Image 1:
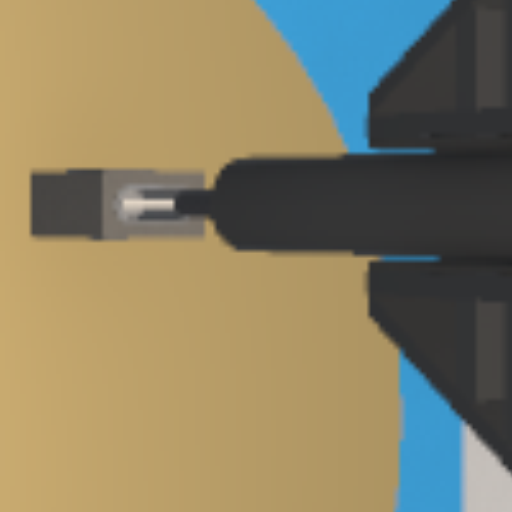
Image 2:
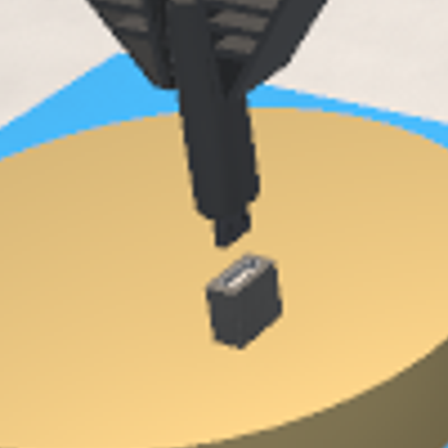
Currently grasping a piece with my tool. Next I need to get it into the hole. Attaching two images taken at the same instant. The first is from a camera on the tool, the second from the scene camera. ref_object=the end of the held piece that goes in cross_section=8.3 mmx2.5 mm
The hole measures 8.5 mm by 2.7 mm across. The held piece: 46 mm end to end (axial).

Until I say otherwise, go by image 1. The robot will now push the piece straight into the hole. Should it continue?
Yes. It's lined up and straight, so push it straight in.
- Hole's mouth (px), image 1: [155, 204]
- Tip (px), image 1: [208, 204]
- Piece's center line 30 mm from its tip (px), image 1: [464, 204]
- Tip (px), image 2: [234, 237]
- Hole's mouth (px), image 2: [240, 273]
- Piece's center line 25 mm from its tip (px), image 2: [214, 107]
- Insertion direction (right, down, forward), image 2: [0.03, 0.88, 0.47]
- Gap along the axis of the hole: 7.2 mm
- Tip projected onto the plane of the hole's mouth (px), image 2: [239, 273]
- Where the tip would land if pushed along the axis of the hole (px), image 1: [156, 204]
